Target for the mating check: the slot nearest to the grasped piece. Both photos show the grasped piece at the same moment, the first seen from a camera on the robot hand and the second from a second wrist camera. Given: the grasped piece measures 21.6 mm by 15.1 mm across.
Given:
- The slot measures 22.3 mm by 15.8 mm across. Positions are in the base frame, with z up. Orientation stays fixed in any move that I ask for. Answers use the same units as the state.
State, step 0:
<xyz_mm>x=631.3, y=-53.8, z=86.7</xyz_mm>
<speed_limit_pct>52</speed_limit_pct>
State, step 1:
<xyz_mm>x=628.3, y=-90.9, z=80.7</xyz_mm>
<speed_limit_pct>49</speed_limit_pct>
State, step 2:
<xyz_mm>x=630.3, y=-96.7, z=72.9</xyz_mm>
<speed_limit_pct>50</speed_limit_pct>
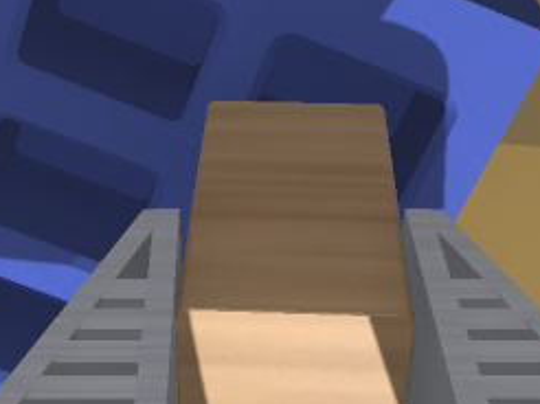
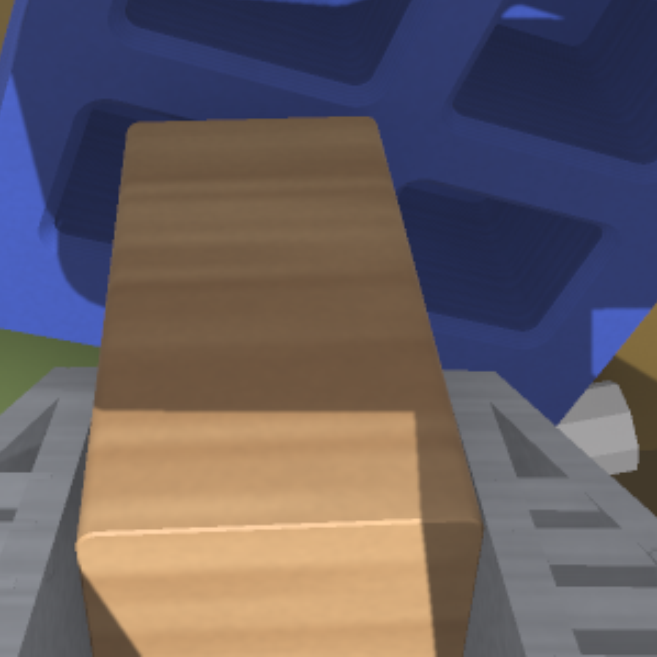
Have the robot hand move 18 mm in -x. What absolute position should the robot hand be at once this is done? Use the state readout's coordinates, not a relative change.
x=612.3, y=-96.7, z=72.9
